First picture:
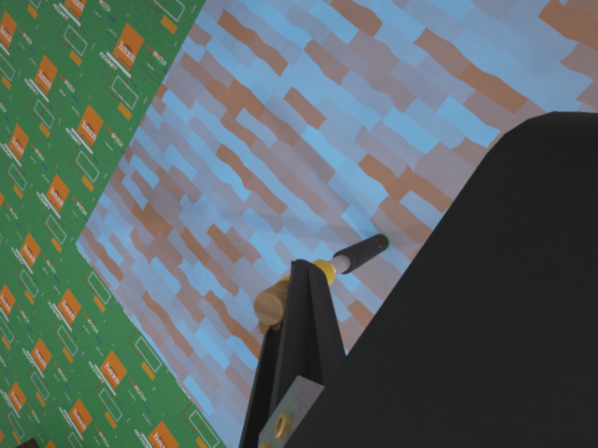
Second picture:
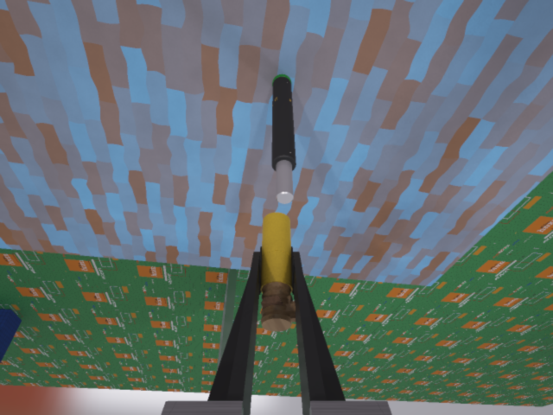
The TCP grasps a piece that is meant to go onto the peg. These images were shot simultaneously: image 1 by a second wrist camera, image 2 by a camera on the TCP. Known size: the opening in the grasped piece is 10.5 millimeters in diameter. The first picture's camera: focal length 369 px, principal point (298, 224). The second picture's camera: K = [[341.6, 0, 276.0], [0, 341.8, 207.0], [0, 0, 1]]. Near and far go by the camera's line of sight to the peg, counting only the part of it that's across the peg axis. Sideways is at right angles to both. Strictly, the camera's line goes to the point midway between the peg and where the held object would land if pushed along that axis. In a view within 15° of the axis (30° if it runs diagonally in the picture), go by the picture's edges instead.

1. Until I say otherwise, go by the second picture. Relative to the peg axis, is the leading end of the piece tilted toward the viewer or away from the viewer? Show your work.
Leading end at (276, 221)
50 mm back along its center line: (276, 310)
If it were straight, that would be at (276, 313)
The difference has a component of 2.5 px toward the viewer
At about 1.03 px/mm, that's 2.5 / 1.03 = 2.4 mm
Its rear end leans asin(2.4 / 50) = 3° that way, so its leading end points away from the viewer
Final answer: away
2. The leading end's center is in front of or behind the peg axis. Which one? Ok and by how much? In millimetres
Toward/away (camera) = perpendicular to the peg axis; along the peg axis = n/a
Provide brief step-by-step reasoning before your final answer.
The second picture: leading end at (276, 221), peg at (284, 198)
The first picture: leading end at (321, 273), peg at (326, 271)
Let g be the gap along the axis, d the offset away from the second picture's camera, and s the offset to the right in the second picture
s ≈ -4.6 mm
In the second picture it looks 11.5 mm out along the axis: 0.73 g + 0.68 d + 0.01 s = 11.5
In the first picture it looks -0.4 mm across the axis (down is positive): -0.88 d + 0.48 s = -0.4
Solving: g = 17.7 mm, d = -2.1 mm
Final answer: in front, 2.1 mm
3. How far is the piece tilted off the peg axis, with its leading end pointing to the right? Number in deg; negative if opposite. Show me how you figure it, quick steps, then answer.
Leading end at (276, 221)
50 mm back along its center line: (276, 310)
If it were straight, that would be at (276, 313)
The difference has a component of 0.2 px to the left
At about 2.38 px/mm, that's 0.2 / 2.38 = 0.1 mm
Its rear end leans asin(0.1 / 50) = 0° that way
Final answer: 0
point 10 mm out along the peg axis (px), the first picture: (319, 275)
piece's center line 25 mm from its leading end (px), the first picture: (301, 286)
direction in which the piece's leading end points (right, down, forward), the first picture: [0.39, -0.10, 0.91]
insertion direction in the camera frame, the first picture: [0.43, -0.08, 0.90]
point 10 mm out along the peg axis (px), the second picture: (285, 212)
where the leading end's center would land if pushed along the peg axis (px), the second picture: (276, 196)
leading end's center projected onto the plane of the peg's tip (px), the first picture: (333, 266)
